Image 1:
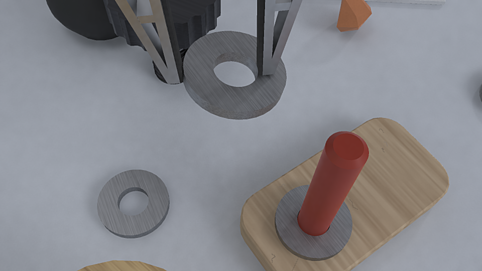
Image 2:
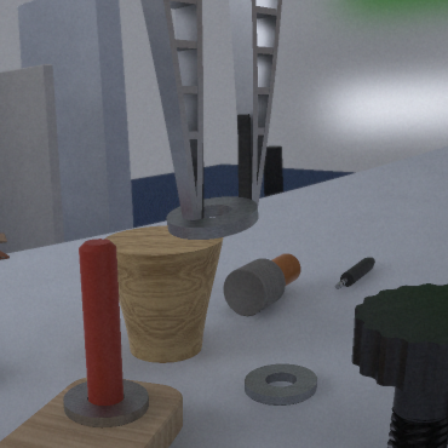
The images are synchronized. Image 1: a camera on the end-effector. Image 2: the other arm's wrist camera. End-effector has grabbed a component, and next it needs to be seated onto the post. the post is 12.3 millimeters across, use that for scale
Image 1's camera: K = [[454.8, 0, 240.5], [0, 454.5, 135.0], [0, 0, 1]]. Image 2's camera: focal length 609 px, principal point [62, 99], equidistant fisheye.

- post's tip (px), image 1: [348, 146]
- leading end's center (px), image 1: [233, 78]
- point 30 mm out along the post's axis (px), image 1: [380, 78]
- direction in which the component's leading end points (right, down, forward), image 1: [-0.17, 0.53, 0.83]
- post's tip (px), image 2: [97, 241]
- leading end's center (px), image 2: [213, 223]
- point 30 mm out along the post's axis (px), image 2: [91, 149]
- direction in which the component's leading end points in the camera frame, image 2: [0.18, 0.98, 0.09]
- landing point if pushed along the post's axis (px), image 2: [213, 234]
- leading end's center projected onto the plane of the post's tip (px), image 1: [233, 86]
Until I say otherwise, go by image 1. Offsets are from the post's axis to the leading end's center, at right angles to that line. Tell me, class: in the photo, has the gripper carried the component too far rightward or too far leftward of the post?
It has carried it too far leftward.
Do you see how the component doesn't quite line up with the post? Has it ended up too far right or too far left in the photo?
It's ended up too far left.
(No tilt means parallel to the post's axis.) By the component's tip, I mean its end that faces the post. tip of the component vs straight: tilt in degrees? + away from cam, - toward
-3.6°
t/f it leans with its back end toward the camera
false
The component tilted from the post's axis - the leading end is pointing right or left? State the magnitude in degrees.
left, 7.5°
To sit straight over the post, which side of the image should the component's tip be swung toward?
Right
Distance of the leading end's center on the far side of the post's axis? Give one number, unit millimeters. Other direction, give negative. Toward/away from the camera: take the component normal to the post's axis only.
12.1
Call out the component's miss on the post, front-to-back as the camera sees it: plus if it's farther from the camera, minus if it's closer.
+12.1 mm
